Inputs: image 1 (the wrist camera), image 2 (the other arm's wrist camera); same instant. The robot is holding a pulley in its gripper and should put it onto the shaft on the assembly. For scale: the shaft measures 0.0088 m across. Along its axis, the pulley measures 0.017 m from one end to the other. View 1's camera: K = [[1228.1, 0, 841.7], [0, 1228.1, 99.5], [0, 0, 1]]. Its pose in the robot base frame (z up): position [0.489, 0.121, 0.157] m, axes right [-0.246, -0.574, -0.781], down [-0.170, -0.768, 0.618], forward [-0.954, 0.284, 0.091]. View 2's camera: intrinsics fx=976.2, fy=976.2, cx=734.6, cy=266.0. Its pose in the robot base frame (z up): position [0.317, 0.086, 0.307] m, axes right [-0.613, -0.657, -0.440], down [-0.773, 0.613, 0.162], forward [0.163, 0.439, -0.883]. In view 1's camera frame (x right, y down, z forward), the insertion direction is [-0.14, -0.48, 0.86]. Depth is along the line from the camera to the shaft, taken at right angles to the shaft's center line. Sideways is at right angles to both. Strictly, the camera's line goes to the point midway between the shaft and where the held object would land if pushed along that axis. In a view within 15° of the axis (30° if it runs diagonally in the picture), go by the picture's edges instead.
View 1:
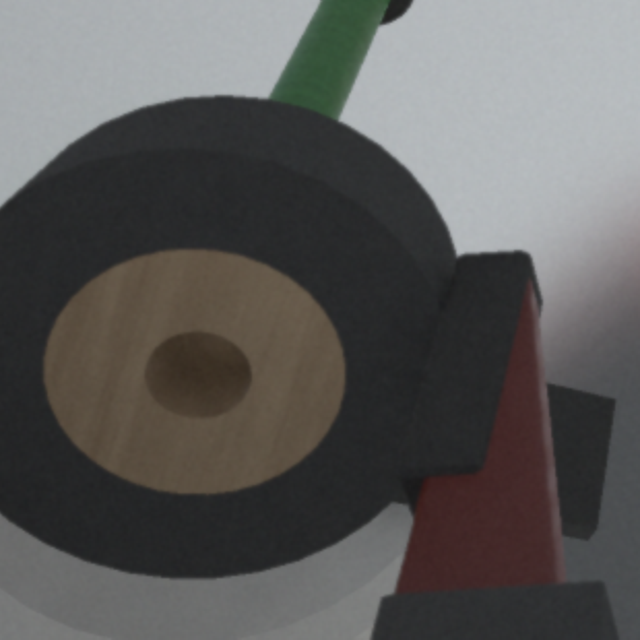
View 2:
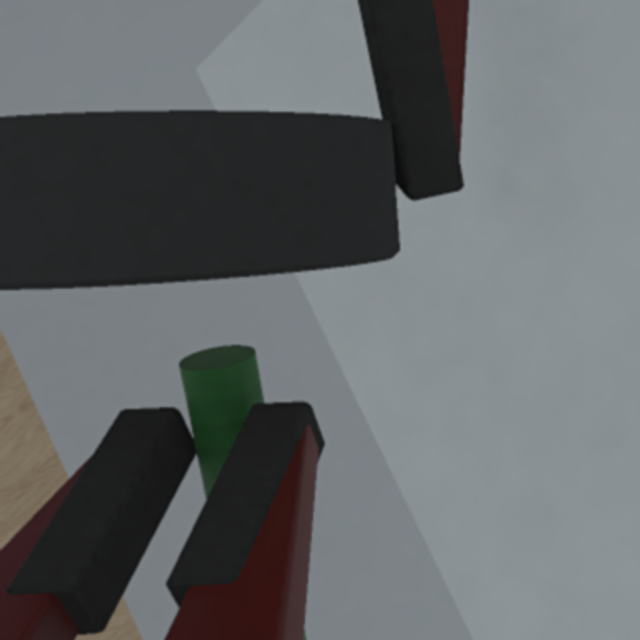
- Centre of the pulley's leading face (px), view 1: (241, 295)
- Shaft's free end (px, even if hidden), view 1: (262, 195)
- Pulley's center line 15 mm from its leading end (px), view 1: (204, 365)
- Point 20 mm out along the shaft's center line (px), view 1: (209, 305)
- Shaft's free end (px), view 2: (217, 357)
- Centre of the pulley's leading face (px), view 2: (201, 269)
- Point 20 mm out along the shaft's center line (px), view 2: (188, 204)
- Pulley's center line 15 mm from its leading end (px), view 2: (190, 143)
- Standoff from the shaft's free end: 12.9 mm
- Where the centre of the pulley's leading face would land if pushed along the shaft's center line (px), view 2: (220, 368)
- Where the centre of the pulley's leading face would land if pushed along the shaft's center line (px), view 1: (272, 226)
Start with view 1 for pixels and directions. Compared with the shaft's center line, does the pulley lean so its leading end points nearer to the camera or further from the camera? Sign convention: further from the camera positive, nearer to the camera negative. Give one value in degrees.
12
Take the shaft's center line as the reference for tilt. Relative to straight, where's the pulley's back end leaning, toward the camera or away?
It's leaning toward the camera.
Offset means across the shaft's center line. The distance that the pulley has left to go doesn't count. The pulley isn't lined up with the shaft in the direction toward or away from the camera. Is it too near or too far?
Too far
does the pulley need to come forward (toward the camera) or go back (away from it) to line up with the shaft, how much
forward, 3.6 mm
